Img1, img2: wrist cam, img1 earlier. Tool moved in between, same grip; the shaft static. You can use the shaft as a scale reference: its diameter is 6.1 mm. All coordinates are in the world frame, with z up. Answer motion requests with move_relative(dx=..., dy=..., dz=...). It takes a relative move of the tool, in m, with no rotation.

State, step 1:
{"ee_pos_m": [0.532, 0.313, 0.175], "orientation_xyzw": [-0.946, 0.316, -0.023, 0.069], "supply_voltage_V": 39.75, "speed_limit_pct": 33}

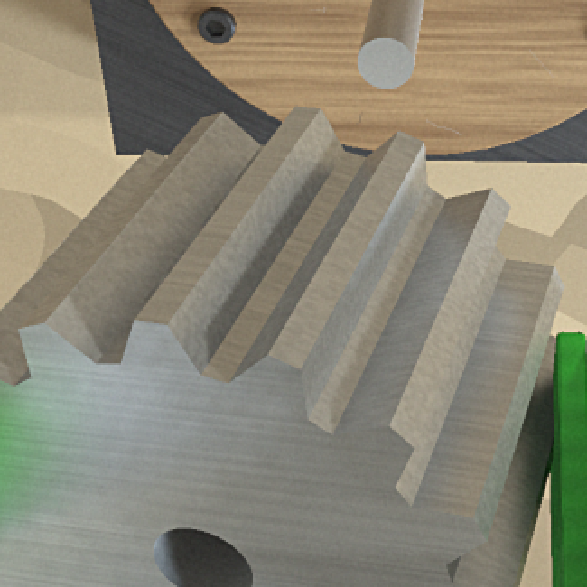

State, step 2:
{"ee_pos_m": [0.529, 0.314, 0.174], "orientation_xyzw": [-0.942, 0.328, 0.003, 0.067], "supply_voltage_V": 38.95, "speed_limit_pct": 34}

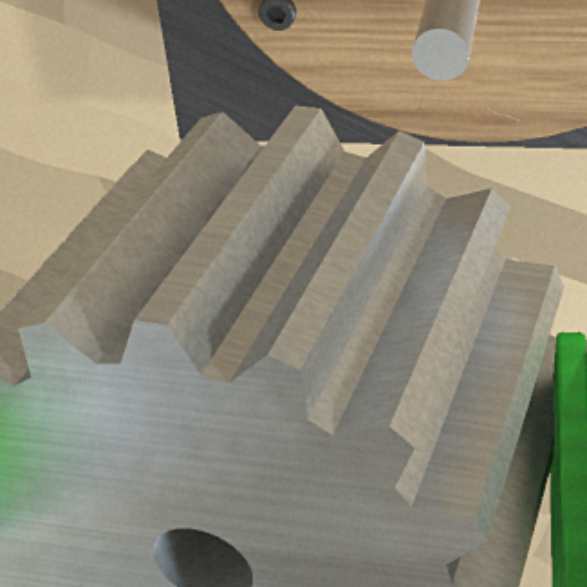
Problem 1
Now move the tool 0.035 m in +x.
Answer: move_relative(dx=0.035, dy=0.000, dz=0.000)

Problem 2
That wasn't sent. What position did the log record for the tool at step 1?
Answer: [0.532, 0.313, 0.175]
